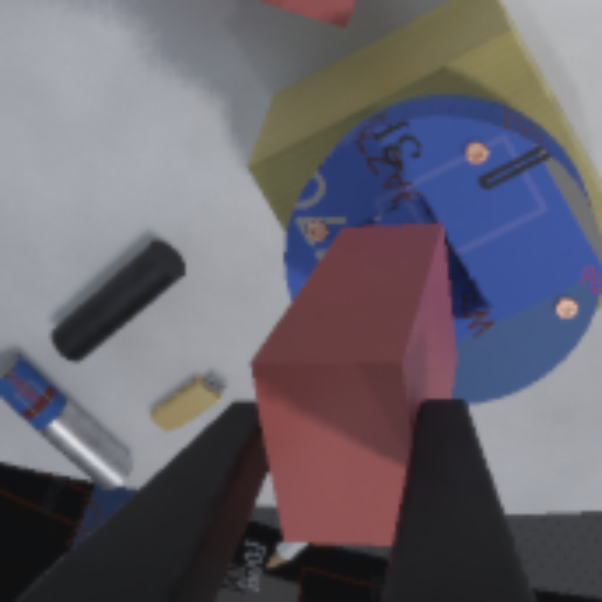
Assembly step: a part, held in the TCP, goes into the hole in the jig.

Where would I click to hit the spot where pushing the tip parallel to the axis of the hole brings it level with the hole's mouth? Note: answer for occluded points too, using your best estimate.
[410, 255]

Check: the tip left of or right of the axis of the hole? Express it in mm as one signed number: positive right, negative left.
-2.1

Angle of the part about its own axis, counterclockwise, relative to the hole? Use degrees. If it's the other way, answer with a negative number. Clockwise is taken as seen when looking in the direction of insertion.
-24

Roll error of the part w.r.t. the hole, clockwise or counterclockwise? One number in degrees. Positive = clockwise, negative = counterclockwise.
24

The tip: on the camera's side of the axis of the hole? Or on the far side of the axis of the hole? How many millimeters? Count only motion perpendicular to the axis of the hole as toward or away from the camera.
4.2 mm to the camera's side

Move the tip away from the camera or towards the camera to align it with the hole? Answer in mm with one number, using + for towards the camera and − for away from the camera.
-4.2

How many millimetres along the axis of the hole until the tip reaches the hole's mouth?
26.0 mm

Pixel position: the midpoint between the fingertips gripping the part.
[350, 418]

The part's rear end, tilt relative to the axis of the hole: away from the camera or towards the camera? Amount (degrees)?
2 deg towards

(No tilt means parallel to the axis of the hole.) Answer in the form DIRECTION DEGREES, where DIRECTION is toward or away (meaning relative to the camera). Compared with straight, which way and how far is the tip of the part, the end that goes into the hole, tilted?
away 2

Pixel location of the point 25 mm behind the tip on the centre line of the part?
[384, 339]

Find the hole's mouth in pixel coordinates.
[415, 271]

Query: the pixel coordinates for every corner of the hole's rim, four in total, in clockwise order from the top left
[343, 234], [421, 197], [486, 306], [409, 341]

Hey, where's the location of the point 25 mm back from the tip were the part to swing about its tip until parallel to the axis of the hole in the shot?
[386, 343]

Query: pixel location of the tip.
[400, 295]

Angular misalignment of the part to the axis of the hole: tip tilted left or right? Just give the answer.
right

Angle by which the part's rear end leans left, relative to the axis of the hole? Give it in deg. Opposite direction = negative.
2
